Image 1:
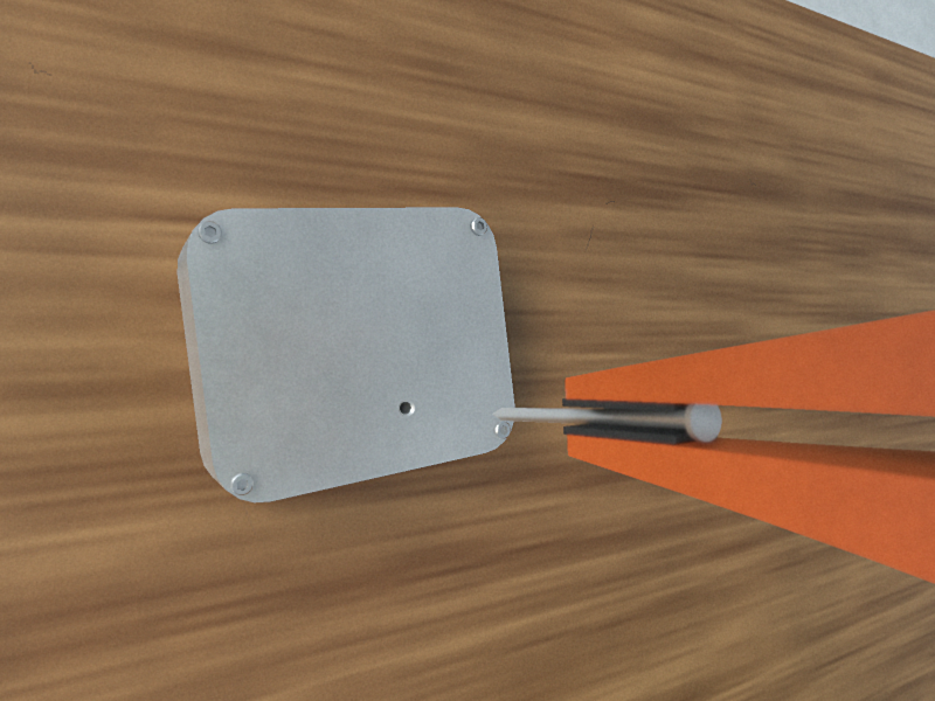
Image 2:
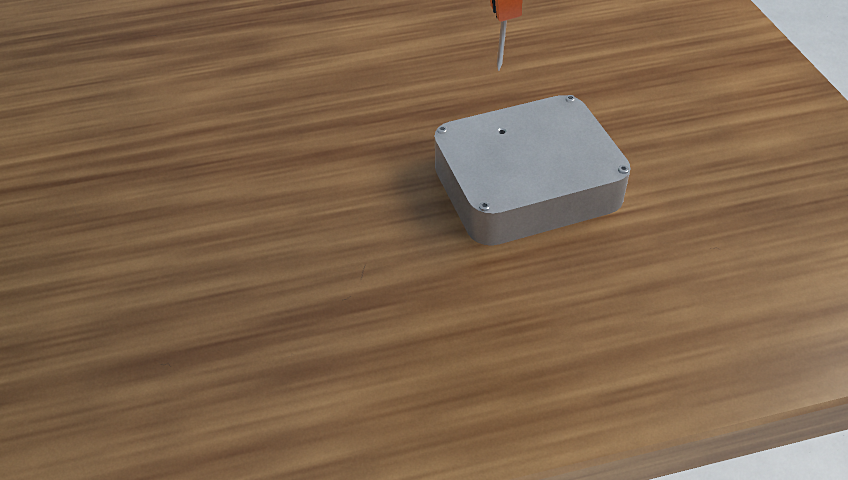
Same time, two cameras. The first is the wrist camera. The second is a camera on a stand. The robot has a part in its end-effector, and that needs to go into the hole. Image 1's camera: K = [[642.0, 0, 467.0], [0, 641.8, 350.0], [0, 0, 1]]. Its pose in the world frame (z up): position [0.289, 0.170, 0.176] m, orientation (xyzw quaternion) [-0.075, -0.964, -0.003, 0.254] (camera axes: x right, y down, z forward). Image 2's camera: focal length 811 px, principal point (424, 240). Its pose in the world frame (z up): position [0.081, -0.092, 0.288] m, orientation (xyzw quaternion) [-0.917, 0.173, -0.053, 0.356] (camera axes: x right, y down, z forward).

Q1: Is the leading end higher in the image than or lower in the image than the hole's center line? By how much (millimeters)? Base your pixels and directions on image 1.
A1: Higher, 1 mm
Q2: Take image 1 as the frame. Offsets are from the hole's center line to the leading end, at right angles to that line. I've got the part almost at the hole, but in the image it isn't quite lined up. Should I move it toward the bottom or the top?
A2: bottom
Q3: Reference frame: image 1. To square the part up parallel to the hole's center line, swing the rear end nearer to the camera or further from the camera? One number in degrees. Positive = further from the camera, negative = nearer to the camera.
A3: +2
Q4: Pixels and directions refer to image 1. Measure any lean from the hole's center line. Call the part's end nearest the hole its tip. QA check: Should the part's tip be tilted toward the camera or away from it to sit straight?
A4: The tip should be tilted 2° toward the camera.
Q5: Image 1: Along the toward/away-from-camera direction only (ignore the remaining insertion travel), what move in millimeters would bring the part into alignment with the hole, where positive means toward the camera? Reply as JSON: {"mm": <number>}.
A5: {"mm": 3}
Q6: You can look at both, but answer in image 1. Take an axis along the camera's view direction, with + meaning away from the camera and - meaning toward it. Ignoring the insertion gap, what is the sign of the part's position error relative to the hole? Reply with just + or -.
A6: +
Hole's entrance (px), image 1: (406, 408)
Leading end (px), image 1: (493, 413)
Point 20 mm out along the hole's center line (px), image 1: (441, 411)
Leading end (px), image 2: (498, 70)
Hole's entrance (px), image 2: (501, 131)
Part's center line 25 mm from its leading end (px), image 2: (503, 25)
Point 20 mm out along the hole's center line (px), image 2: (503, 99)
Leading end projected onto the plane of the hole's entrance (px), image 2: (495, 132)
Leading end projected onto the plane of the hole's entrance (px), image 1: (418, 406)
